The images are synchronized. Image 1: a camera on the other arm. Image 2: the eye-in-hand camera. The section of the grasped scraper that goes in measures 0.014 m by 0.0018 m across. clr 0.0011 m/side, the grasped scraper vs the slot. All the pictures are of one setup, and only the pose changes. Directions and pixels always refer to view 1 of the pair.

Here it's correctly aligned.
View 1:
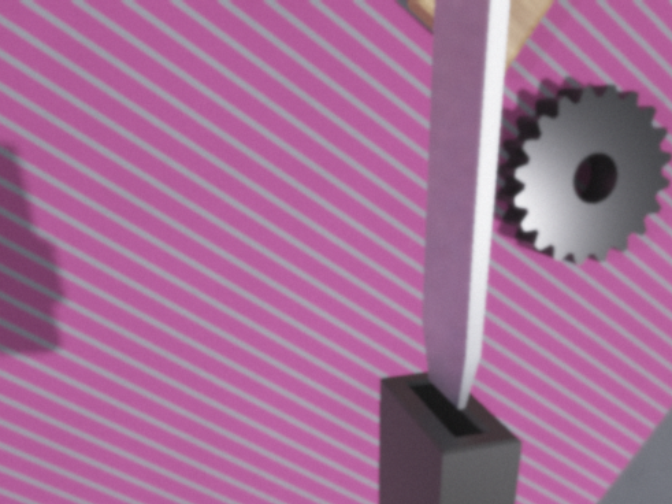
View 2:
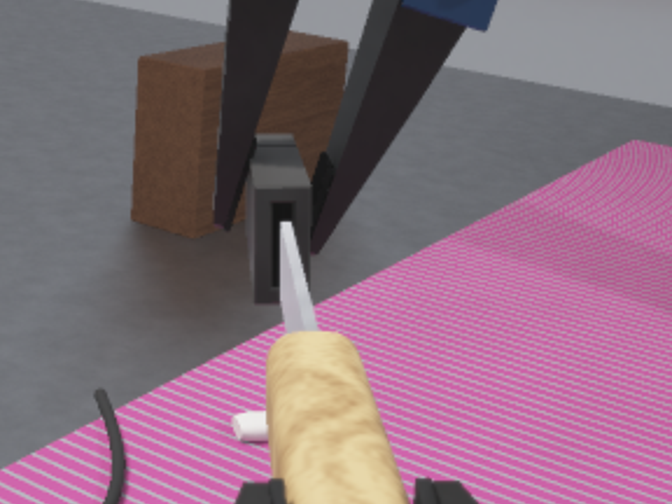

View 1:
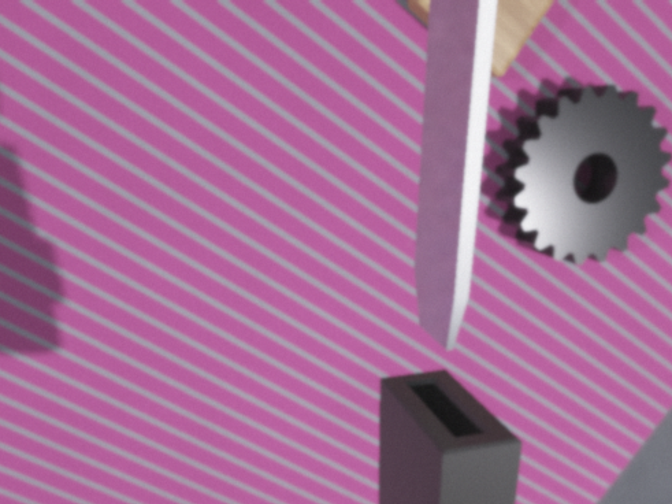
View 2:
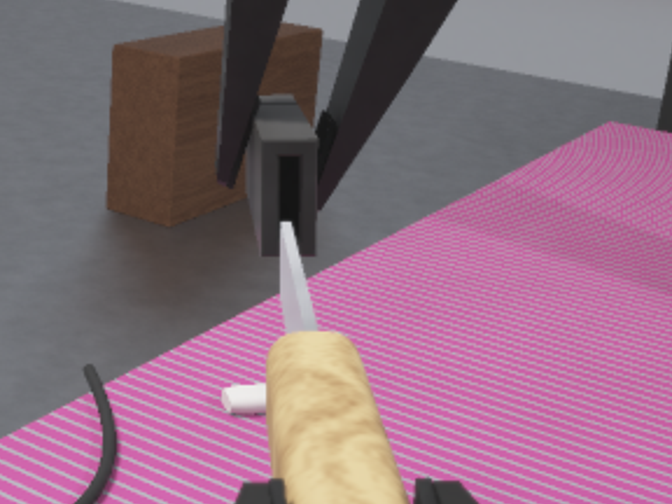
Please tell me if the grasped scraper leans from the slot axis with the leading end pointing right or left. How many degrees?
1° left
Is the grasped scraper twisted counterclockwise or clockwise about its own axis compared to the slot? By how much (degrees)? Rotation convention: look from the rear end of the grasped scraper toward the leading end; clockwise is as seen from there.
0°
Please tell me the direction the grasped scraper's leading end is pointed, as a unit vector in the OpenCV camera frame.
[-0.02, 0.89, 0.45]
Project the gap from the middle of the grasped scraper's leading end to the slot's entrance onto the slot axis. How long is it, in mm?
6.5 mm

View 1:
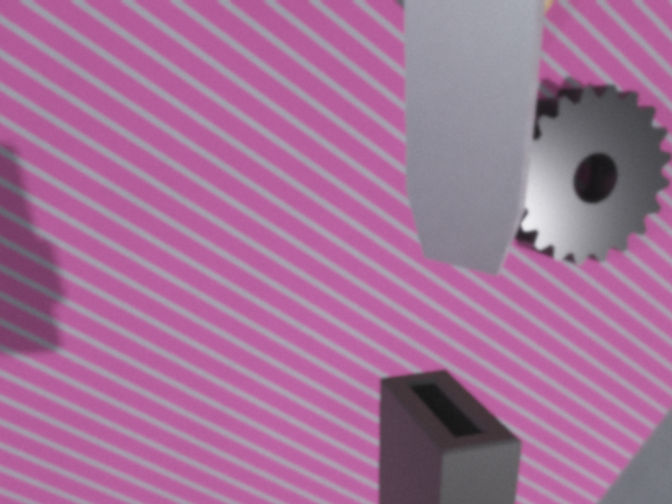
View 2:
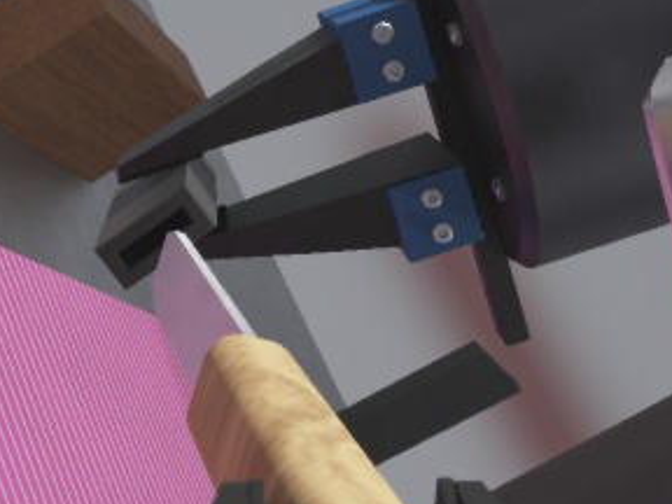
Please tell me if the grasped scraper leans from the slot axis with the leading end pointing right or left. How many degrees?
1° right
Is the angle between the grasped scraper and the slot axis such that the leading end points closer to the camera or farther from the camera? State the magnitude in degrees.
11° farther
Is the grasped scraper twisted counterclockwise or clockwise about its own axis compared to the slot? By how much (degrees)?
37° counterclockwise
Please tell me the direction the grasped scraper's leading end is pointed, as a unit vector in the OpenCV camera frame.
[0.05, 0.80, 0.60]
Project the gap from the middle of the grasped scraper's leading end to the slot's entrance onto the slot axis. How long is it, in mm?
19.8 mm

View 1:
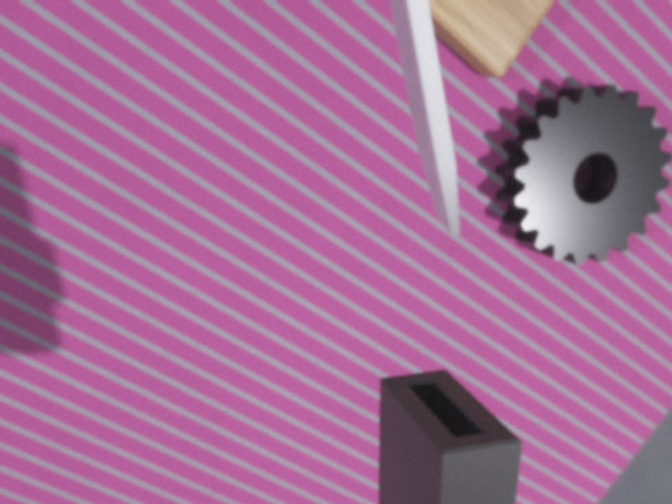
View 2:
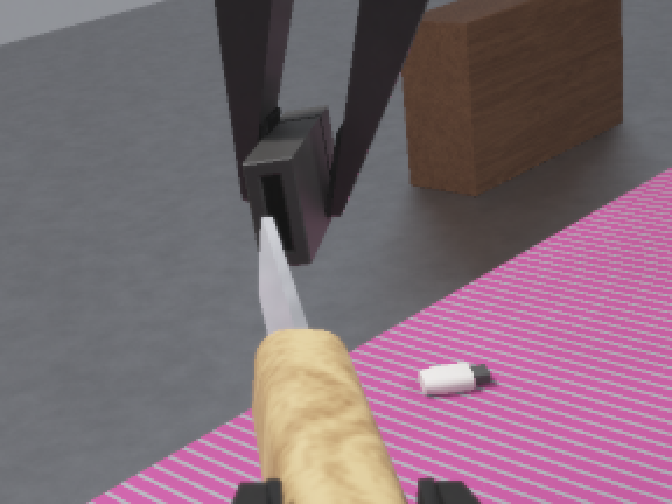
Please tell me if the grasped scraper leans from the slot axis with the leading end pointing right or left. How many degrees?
13° right
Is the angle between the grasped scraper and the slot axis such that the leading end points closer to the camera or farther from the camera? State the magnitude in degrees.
5° farther
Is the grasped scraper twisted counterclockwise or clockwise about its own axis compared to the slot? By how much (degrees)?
13° clockwise
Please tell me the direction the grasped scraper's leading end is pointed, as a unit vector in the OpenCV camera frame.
[0.24, 0.84, 0.49]
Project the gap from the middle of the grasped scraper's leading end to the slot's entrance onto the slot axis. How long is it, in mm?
24.4 mm

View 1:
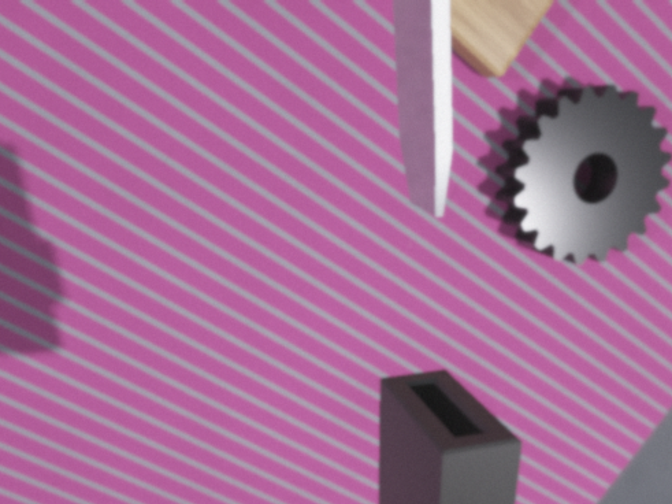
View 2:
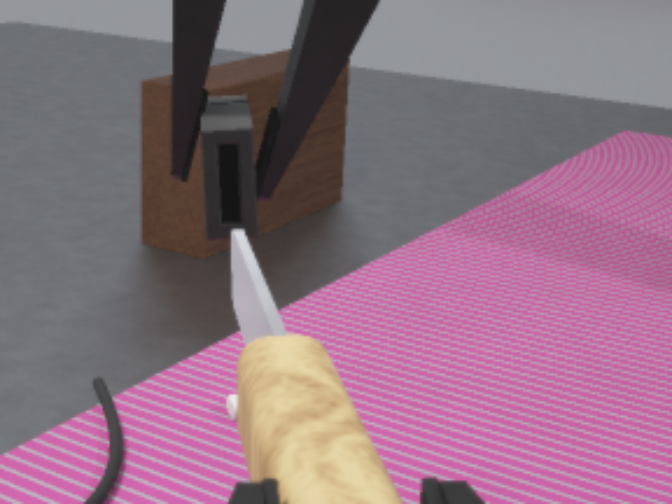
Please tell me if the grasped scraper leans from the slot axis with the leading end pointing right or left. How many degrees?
4° right
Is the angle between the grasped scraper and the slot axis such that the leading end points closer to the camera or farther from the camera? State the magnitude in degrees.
1° farther
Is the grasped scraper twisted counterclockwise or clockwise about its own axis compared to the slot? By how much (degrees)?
3° clockwise
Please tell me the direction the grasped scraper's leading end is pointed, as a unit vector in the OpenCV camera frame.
[0.08, 0.88, 0.46]
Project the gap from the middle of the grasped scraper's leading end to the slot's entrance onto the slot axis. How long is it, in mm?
24.1 mm
